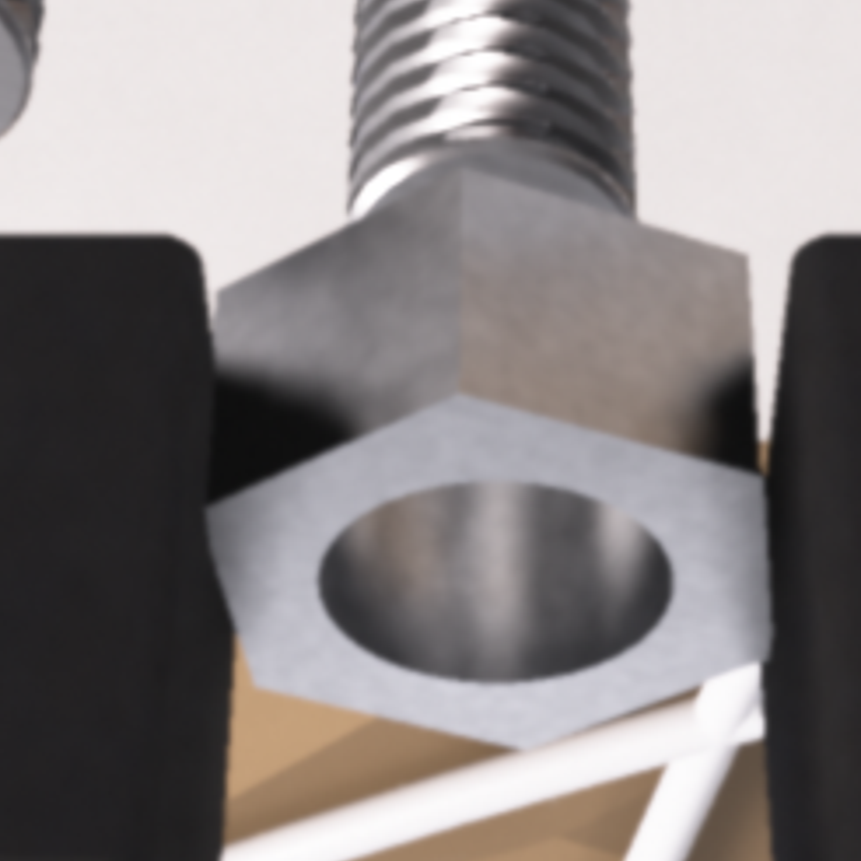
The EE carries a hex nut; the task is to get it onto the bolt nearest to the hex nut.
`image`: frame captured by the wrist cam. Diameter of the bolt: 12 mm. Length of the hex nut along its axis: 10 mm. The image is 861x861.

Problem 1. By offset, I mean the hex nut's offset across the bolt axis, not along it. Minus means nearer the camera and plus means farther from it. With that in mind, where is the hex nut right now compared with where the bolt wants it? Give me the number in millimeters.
-2 mm
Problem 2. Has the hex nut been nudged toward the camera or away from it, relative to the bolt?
Toward it
